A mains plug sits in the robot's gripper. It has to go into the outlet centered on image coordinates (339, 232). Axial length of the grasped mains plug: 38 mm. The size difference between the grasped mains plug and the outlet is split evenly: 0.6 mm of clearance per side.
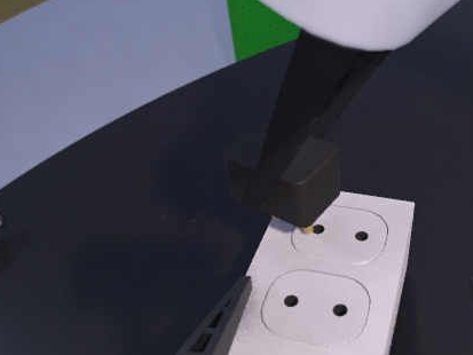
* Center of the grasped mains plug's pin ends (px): x=290, y=222
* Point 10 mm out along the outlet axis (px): x=339, y=215

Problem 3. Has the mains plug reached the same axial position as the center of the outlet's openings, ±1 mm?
No
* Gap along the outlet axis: 2.6 mm
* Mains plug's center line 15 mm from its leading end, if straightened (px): x=286, y=196
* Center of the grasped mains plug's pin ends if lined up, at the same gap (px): x=339, y=228
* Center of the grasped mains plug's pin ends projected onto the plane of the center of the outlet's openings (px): x=290, y=226

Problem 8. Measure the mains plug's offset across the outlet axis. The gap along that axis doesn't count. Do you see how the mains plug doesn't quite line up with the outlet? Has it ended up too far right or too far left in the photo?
It's ended up too far left.

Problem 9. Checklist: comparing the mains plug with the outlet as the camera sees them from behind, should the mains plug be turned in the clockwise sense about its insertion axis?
No

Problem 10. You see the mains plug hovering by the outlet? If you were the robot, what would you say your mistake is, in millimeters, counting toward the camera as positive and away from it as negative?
-6.4 mm

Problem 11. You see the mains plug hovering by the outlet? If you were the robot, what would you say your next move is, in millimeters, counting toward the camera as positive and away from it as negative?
+6.4 mm

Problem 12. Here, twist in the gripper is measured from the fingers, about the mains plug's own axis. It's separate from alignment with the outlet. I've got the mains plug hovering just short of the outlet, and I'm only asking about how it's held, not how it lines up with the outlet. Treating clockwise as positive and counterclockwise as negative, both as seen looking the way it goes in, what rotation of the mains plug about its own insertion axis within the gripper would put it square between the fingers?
-3.9°
